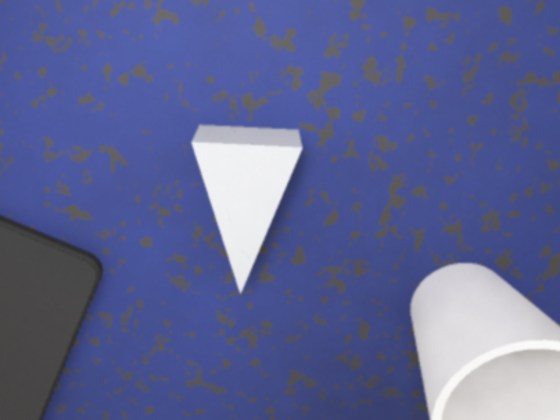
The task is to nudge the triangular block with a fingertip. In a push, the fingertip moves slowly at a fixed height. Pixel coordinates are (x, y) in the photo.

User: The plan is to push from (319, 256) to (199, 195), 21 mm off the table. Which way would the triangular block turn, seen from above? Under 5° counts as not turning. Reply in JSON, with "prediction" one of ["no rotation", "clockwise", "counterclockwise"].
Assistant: {"prediction": "clockwise"}
